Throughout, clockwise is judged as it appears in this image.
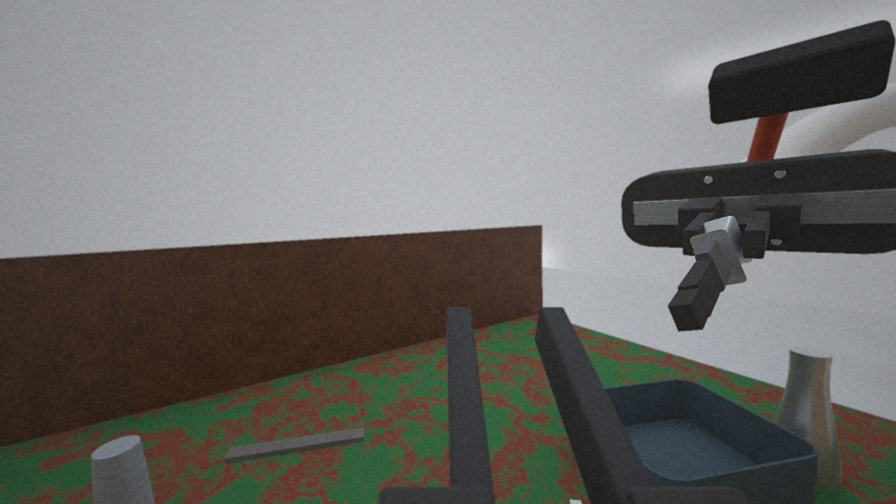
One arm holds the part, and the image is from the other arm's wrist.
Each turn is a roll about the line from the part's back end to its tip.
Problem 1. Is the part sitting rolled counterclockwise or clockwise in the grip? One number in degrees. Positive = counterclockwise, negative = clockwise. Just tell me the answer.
18.9
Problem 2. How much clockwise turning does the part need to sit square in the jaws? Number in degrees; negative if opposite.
18.9
